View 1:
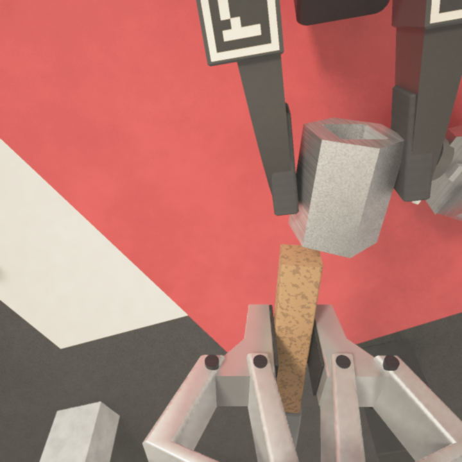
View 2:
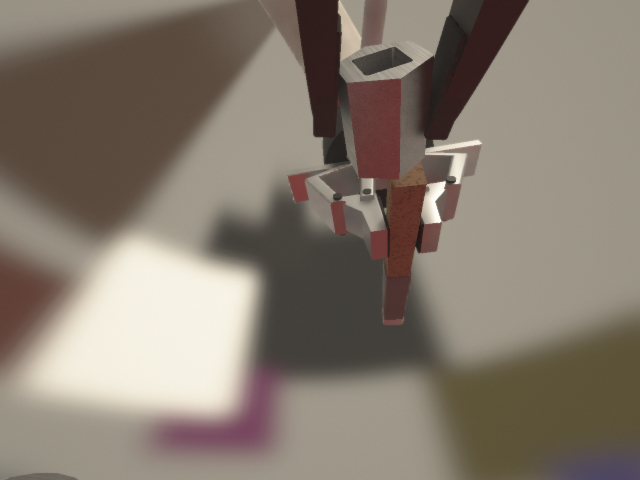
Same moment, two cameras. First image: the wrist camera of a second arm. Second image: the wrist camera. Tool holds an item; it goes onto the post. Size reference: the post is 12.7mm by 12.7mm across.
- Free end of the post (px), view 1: [300, 255]
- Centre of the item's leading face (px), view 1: [331, 233]
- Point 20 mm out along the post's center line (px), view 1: [307, 198]
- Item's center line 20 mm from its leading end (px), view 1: [344, 172]
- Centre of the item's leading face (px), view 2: [384, 157]
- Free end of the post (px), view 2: [406, 174]
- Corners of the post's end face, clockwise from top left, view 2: [387, 165], [420, 161], [427, 184], [391, 187]
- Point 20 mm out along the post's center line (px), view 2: [411, 126]
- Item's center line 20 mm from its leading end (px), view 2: [382, 102]
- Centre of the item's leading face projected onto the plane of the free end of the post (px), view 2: [384, 176]
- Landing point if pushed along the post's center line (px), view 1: [327, 257]
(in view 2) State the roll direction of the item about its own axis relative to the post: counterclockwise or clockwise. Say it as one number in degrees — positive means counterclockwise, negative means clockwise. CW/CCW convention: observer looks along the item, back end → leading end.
15
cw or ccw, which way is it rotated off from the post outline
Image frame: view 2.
ccw
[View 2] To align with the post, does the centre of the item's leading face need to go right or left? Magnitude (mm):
8.2 mm right
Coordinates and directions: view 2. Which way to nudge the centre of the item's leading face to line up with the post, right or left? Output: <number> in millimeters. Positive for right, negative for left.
8.2
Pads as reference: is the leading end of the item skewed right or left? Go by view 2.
Right
